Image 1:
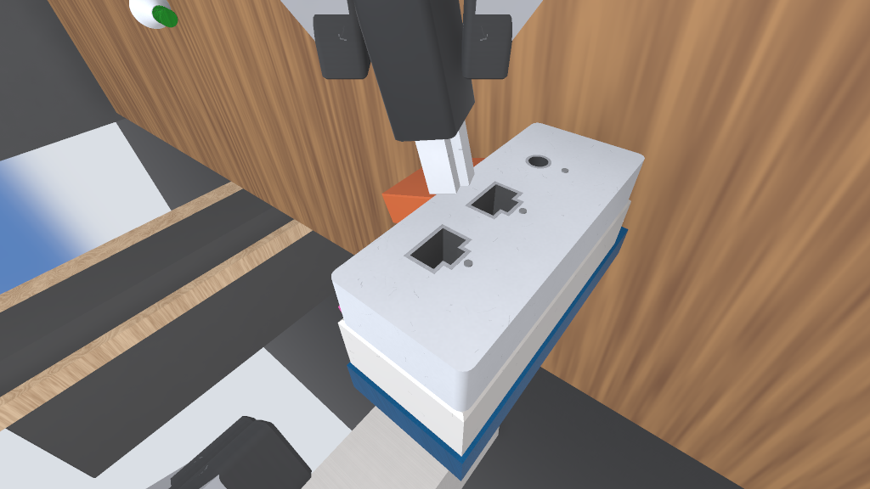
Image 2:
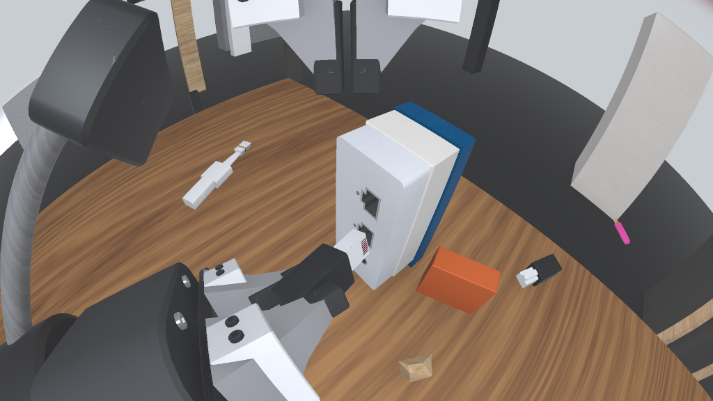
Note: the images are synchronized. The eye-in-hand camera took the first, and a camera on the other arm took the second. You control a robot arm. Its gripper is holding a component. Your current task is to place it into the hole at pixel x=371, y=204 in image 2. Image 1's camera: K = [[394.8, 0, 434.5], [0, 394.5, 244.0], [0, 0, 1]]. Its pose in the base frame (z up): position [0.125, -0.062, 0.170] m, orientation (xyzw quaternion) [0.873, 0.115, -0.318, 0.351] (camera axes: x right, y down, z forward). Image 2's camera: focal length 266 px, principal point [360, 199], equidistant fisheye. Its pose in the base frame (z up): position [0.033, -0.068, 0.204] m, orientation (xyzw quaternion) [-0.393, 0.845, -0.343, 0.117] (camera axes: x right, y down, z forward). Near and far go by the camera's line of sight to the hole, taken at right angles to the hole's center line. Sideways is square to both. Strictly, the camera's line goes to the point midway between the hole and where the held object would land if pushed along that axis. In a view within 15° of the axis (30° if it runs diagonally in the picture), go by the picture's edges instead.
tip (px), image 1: [450, 180]
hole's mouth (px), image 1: [438, 247]
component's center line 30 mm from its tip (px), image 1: [419, 48]
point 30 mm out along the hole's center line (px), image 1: [435, 128]
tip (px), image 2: [361, 241]
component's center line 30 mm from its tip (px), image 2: [314, 286]
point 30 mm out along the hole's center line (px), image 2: [313, 241]
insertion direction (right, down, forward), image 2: [0.74, -0.46, 0.49]
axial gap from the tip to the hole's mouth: 9.7 mm
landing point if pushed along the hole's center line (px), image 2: [377, 229]
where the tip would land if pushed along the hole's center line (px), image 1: [450, 212]
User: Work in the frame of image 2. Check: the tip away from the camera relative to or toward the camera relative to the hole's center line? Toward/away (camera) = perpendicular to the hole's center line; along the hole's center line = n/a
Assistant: away
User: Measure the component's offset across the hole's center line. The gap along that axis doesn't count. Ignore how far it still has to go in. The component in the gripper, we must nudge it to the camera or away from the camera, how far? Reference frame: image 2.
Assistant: To the camera, 8.0 mm.
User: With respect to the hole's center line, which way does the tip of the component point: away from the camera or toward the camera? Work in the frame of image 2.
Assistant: away
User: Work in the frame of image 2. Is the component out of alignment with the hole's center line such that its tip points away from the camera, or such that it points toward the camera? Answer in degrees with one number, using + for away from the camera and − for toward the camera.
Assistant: +9.2
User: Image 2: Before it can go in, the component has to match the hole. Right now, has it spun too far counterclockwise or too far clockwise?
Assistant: counterclockwise
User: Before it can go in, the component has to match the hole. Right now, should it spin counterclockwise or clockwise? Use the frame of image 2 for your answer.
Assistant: clockwise
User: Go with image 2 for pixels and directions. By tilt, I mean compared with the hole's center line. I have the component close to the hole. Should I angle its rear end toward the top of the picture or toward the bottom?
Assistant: Top
